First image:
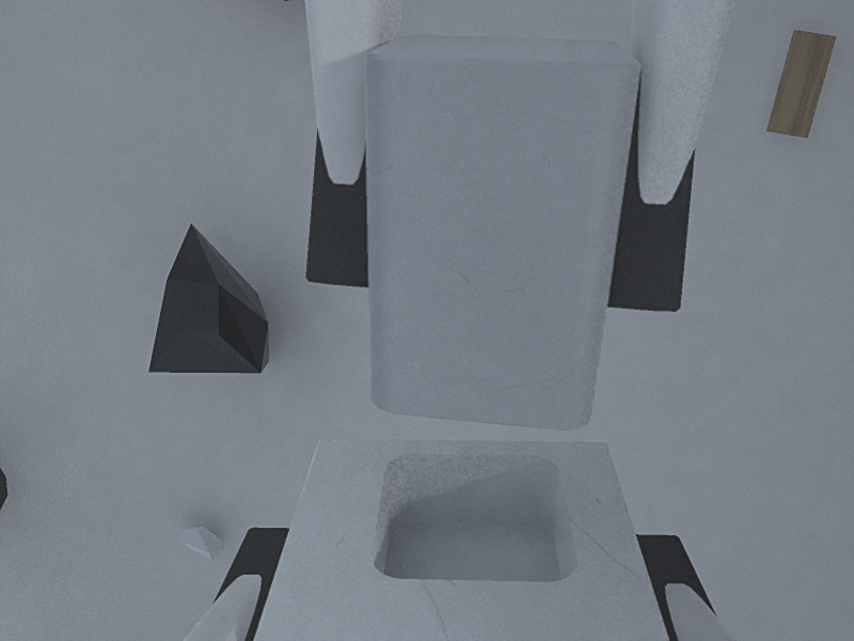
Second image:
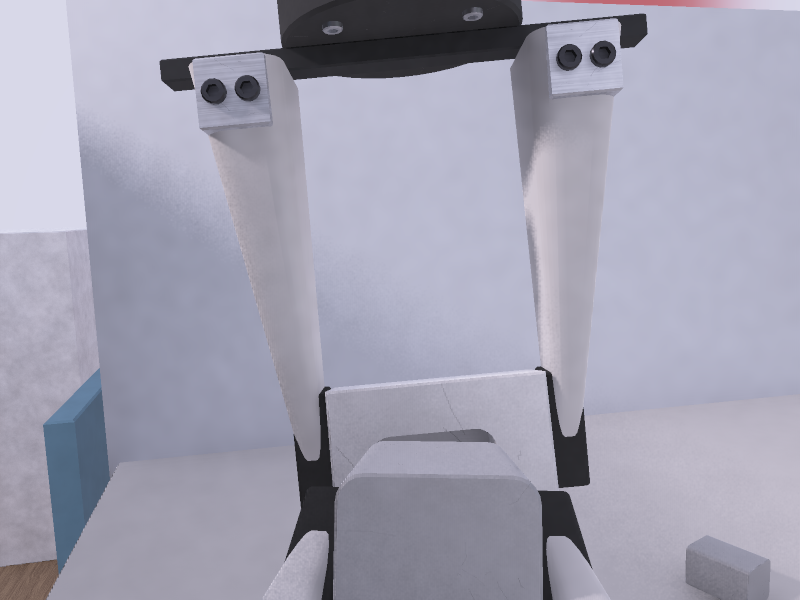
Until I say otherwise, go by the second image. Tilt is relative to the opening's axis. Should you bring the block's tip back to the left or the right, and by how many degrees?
The left, 2°

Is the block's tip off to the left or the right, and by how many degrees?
The right, 2°

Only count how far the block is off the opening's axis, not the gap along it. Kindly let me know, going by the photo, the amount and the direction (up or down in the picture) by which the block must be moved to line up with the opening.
Down, 2 mm

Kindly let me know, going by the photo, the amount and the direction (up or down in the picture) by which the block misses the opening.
Up, 2 mm

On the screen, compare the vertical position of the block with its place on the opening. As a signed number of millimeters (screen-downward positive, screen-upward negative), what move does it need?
+2 mm

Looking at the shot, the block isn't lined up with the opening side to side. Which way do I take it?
Right

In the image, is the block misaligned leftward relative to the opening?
Yes

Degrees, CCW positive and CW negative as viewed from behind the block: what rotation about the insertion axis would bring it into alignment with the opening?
6°
